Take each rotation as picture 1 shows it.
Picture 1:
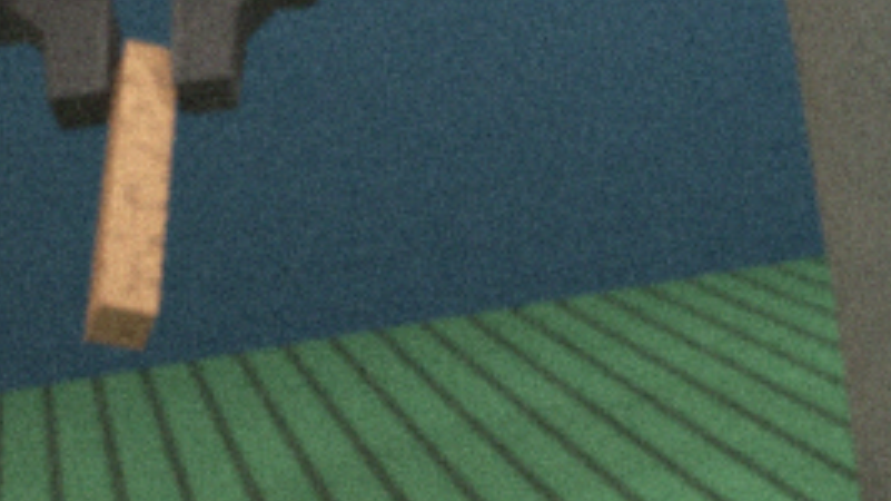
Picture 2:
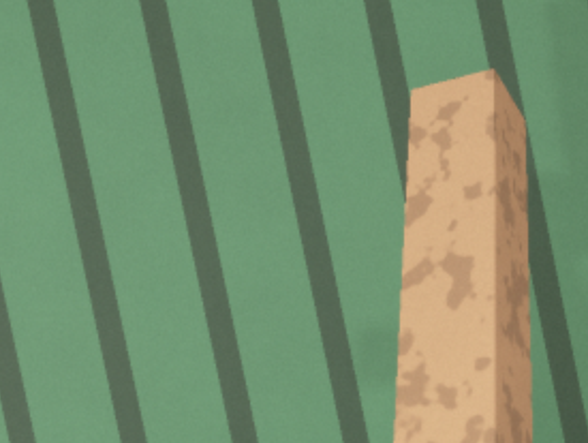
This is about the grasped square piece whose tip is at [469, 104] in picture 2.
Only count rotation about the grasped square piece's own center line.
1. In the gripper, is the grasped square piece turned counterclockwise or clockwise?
Clockwise
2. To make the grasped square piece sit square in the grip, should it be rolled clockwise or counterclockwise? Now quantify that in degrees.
Counterclockwise, 26.2 degrees
